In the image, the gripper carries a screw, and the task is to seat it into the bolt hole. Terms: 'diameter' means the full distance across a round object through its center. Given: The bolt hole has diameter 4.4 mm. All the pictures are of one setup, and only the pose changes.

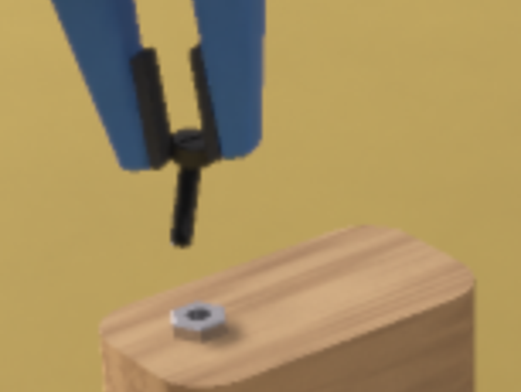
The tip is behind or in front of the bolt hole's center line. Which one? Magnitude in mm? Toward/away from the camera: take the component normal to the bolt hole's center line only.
Behind, 1.3 mm

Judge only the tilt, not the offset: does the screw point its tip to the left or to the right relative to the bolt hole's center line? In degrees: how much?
Left, 9.3°

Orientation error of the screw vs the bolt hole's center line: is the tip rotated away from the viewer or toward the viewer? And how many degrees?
Away, 6.2°

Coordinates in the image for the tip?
(181, 242)

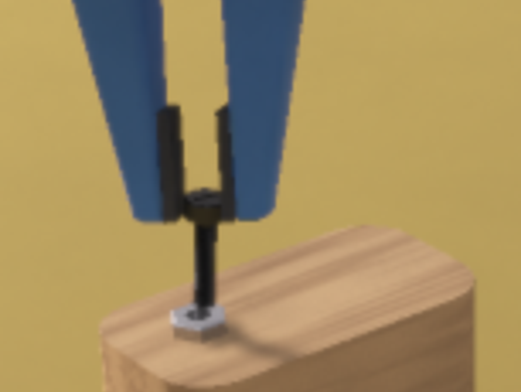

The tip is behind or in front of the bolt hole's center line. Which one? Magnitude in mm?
In front, 1.2 mm

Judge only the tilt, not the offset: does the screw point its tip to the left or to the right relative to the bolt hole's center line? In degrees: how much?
Left, 4.3°

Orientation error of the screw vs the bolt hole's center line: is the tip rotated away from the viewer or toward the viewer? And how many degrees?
Toward, 0.1°

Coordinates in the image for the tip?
(204, 304)

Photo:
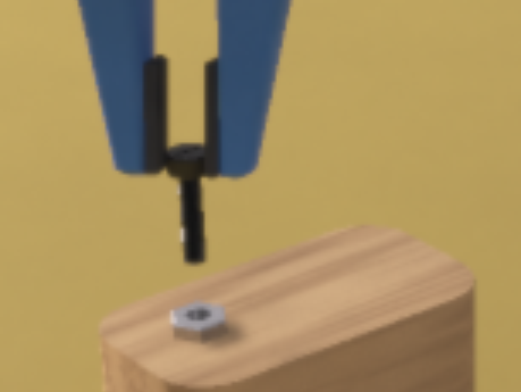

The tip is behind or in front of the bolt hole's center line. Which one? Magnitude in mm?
0.0 mm

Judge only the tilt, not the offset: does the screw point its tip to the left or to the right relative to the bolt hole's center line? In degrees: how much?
Right, 0.1°

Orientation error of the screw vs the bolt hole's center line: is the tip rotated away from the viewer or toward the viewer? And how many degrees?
0.0°

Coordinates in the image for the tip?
(195, 260)

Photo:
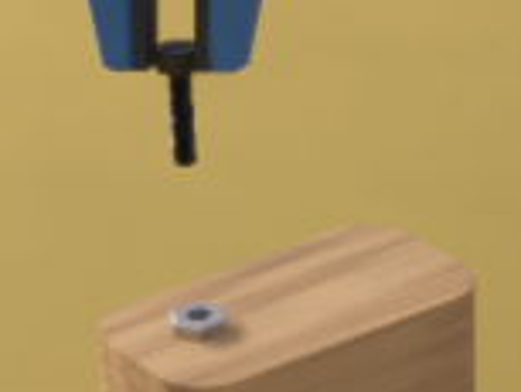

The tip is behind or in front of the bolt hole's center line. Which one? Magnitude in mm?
In front, 4.1 mm

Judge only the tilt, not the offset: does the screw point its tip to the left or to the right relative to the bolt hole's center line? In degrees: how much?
0.0°

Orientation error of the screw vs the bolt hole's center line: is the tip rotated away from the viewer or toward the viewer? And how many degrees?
0.0°

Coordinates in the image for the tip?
(185, 162)

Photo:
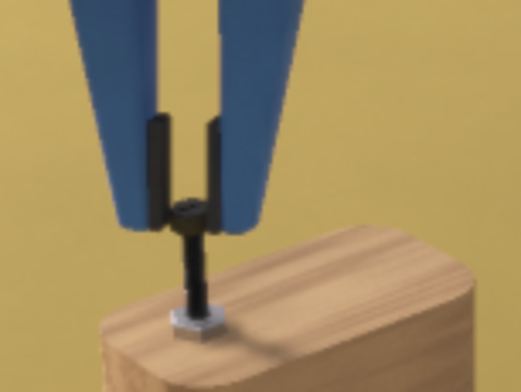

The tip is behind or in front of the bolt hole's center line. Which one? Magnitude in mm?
0.0 mm

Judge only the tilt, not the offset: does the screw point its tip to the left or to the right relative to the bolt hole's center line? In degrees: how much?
0.0°

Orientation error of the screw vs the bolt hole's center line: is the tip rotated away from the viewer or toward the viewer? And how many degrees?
0.0°

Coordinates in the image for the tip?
(197, 313)

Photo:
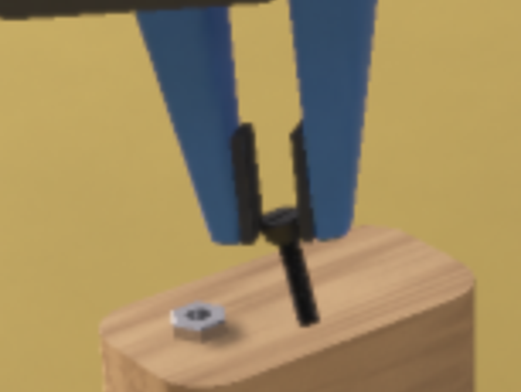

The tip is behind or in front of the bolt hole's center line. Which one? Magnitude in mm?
In front, 6.8 mm

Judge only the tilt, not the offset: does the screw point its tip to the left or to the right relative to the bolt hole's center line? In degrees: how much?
Right, 11.0°

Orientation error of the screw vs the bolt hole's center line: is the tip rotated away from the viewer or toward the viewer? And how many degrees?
Toward, 2.7°

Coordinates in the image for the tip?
(309, 322)

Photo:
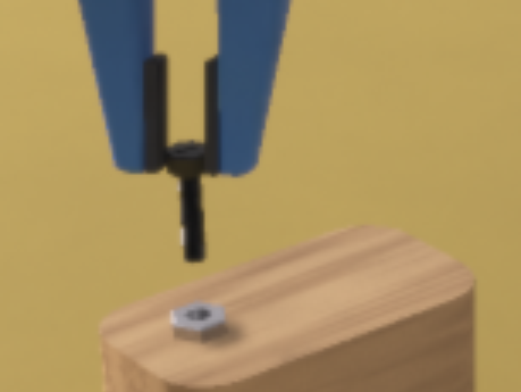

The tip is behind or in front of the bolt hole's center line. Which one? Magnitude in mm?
0.0 mm

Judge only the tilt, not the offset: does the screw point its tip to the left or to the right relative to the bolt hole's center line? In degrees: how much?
0.0°

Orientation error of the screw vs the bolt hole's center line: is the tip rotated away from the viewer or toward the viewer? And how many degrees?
0.0°

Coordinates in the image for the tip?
(195, 258)

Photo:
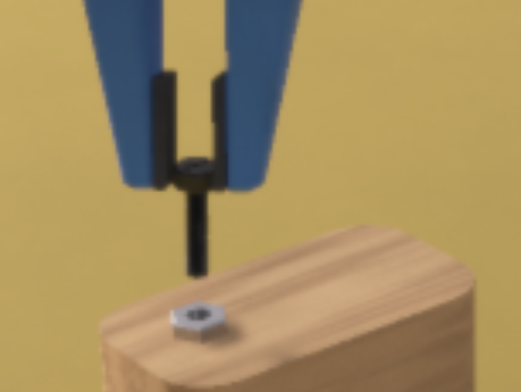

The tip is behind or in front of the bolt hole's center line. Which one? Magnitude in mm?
In front, 1.2 mm

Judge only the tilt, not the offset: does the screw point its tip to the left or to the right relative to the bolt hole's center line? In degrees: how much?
Left, 3.1°

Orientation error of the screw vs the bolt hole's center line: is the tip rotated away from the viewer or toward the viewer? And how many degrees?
Away, 0.2°

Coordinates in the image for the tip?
(197, 273)
